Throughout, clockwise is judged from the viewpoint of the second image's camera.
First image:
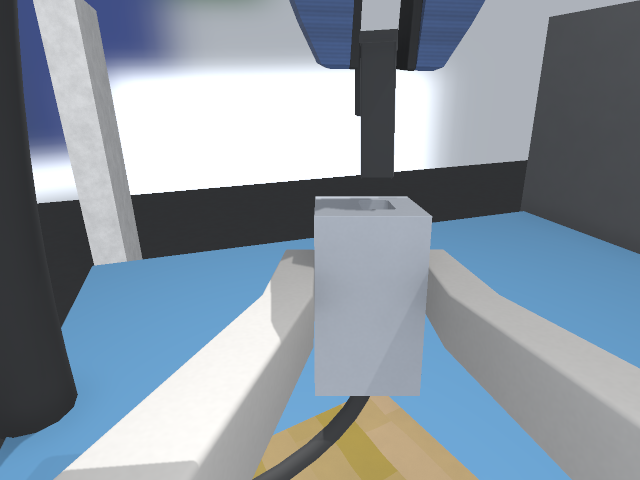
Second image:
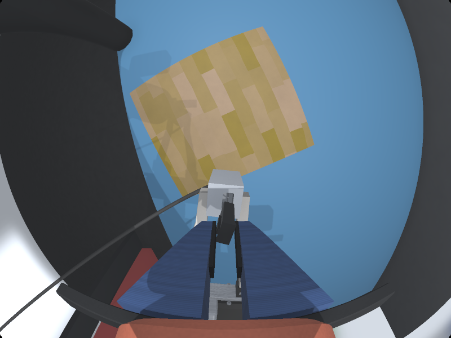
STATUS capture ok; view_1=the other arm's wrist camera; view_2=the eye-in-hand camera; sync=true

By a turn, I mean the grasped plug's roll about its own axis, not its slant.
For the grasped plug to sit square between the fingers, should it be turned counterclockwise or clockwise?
counterclockwise
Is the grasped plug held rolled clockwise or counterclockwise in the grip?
clockwise
